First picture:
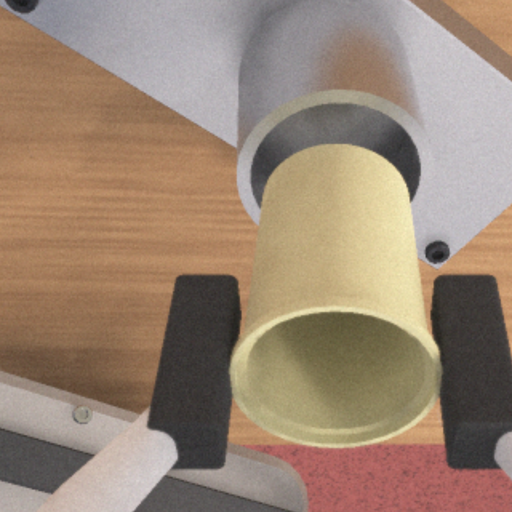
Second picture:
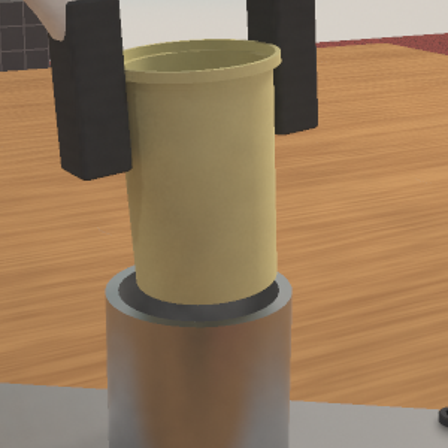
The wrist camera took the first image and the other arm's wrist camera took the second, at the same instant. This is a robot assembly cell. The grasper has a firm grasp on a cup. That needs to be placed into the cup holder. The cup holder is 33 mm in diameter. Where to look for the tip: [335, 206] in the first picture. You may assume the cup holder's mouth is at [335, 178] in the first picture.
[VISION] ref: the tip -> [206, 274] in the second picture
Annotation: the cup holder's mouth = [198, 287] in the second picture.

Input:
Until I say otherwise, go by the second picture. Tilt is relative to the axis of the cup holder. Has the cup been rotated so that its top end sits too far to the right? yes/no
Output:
no
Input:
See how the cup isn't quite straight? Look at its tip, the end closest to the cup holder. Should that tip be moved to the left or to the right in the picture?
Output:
Left
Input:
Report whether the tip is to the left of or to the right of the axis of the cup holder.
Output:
Right
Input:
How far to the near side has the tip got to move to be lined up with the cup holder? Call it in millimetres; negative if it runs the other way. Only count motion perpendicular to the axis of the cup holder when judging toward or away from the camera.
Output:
-3.2
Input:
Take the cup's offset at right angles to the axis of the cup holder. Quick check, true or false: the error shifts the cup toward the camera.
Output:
True
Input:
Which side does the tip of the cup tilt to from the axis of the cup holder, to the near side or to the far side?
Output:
Far side
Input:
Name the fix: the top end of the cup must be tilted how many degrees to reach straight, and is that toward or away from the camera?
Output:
2 degrees away from the camera
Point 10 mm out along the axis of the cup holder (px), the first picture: [339, 209]
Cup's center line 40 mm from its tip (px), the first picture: [335, 359]
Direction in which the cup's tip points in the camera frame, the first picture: [0.00, -0.69, 0.72]
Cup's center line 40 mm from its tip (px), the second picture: [194, 79]
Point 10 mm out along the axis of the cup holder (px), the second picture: [198, 241]
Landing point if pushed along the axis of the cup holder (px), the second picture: [206, 293]
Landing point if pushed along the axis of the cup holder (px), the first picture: [334, 192]
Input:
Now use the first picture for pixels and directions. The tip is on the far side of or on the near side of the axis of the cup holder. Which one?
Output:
Far side
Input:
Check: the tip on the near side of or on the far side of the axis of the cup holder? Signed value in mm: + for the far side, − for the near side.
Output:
3.5
